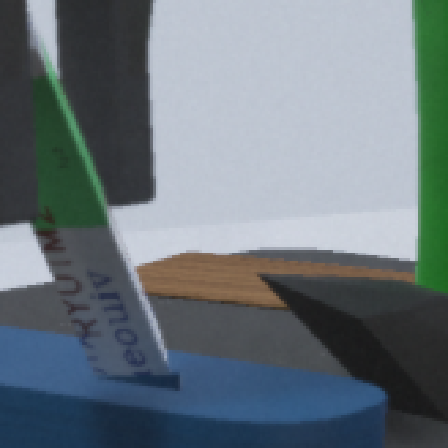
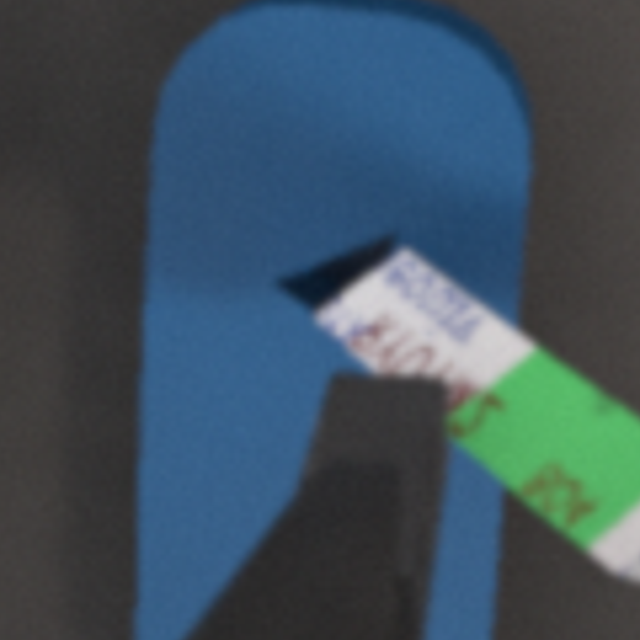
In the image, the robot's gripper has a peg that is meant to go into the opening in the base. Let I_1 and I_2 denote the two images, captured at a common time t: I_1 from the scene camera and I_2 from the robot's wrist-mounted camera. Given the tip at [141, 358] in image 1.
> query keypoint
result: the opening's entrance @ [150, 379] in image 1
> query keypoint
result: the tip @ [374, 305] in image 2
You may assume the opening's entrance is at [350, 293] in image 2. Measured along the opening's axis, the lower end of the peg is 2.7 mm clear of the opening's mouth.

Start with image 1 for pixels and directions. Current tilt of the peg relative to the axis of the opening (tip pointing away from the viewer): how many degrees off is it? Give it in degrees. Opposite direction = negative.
28.1
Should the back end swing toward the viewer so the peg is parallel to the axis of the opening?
No
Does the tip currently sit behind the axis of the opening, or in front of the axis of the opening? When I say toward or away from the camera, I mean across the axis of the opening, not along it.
In front
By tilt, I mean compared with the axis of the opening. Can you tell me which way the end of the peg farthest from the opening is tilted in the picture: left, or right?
Left
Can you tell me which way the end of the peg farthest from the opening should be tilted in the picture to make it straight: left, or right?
Right
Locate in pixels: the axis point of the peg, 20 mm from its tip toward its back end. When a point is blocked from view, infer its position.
[81, 214]
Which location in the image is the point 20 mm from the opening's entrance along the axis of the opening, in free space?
[158, 199]
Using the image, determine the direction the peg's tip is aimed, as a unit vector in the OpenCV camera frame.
[0.35, 0.79, 0.50]
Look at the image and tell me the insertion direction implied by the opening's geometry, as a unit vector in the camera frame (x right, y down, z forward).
[-0.04, 0.99, 0.11]
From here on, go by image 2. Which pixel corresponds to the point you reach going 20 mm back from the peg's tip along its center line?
[500, 408]
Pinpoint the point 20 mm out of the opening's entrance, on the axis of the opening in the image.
[318, 373]
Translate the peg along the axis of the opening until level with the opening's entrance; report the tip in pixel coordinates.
[377, 296]
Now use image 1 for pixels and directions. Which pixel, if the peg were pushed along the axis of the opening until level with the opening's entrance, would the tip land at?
[140, 382]
